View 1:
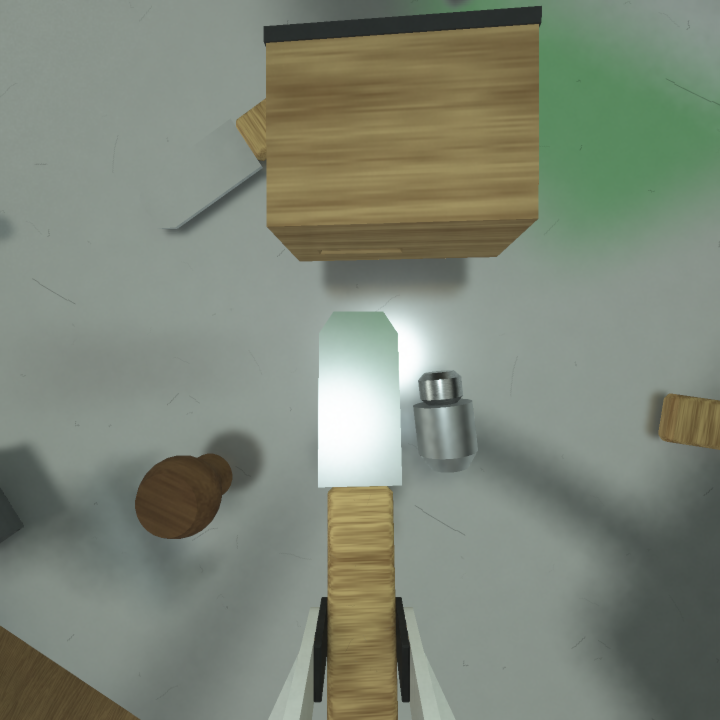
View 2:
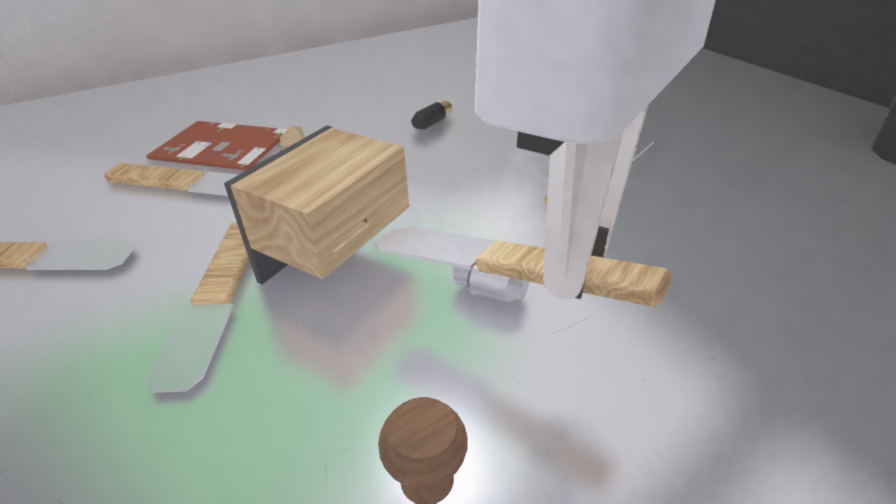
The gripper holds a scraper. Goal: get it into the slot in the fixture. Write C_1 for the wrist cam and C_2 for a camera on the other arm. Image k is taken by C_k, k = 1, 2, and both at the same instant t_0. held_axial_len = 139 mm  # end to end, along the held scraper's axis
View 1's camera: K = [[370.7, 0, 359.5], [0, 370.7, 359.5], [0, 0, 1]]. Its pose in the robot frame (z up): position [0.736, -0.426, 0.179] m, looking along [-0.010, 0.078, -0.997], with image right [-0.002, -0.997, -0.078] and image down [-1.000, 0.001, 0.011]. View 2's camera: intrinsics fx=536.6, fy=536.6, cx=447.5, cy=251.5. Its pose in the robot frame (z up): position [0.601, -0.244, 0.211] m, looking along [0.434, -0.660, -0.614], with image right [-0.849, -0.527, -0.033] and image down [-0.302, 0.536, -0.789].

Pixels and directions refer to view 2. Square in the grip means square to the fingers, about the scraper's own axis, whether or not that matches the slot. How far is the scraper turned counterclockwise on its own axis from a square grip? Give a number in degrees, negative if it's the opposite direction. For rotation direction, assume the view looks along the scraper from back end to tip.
-4
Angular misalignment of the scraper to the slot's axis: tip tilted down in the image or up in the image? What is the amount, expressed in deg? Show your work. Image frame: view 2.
Tip at [384, 236]
50 mm back along its center line: [467, 251]
If it were straight, that would be at [467, 266]
The difference has a component of 13.6 px up in the image
At about 2.11 px/mm, that's 13.6 / 2.11 = 6.4 mm
Its back end leans asin(6.4 / 50) = 7° that way, so its tip points down in the image
Answer: down, 7 degrees
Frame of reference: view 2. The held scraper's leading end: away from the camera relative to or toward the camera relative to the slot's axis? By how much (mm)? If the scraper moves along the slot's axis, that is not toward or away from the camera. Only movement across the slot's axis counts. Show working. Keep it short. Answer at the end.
View 2: tip at [384, 236], slot at [351, 234]
View 1: tip at [358, 311], slot at [360, 251]
Let g be the gap along the axis, d the offset away from view 2's camera, and s the offset downward in view 2
s ≈ -5.1 mm
In view 2 it looks 16.0 mm out along the axis: 0.81 g + 0.59 d + 0.01 s = 16.0
In view 1 it looks -0.6 mm across the axis (right is positive): 0.77 d - 0.64 s = -0.6
Solving: g = 23.5 mm, d = -5.0 mm
Answer: toward, 5.0 mm
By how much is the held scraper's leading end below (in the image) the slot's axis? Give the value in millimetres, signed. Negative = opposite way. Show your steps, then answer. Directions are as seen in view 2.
Tip at [384, 236], slot at [351, 234]
Gap along the axis ≈ 23.5 mm
Pushed straight in, it lands at [349, 223]
Its miss has a component of 9.5 px up in the image
Scale that way ≈ 1.85 px/mm
Offset = 9.5 / 1.85 = 5.1 mm
Answer: -5.1
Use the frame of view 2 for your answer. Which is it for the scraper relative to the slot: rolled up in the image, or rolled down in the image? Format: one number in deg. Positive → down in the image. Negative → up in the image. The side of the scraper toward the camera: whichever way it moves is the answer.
-8
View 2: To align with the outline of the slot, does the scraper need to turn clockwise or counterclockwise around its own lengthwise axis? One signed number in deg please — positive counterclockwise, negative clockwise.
8
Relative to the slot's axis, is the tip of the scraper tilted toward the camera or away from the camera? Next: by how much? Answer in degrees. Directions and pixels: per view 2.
away, 6 degrees
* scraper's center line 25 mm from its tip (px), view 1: [359, 382]
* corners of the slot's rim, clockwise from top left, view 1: [320, 250], [400, 248], [399, 251], [322, 253]
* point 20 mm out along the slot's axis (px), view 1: [360, 304]
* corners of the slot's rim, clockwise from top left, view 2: [332, 245], [367, 218], [368, 223], [333, 251]
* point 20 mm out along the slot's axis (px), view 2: [380, 245]
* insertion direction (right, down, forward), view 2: [-0.85, -0.30, 0.43]
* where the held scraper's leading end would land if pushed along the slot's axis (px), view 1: [358, 245]
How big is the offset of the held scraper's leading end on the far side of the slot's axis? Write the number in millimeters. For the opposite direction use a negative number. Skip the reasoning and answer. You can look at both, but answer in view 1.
-7.2
